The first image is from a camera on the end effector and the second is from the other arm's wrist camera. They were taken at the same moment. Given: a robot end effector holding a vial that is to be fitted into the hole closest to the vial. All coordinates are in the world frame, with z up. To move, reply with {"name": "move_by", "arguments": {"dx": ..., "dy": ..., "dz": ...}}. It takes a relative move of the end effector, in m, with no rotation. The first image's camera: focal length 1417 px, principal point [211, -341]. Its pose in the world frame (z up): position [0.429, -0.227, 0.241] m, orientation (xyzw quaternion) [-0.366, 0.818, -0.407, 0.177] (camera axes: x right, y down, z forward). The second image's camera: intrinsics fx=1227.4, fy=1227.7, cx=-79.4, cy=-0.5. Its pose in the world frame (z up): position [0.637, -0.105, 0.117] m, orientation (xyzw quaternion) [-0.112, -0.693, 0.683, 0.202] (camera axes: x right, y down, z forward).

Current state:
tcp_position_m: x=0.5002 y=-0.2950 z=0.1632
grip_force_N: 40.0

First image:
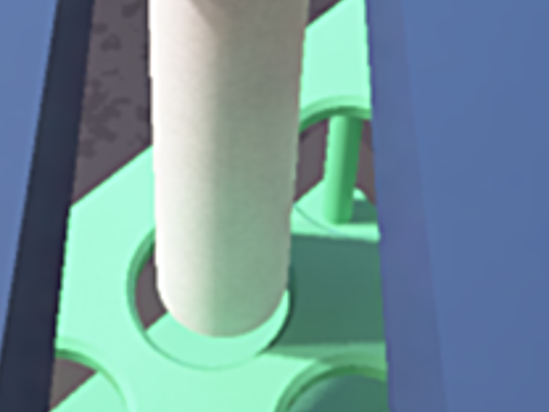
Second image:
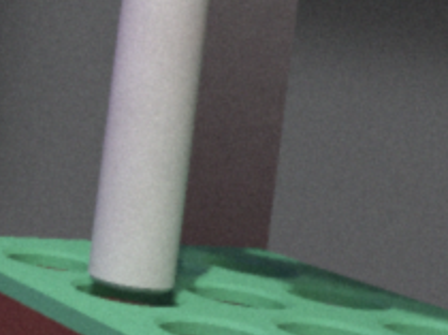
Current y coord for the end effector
-0.2950 m
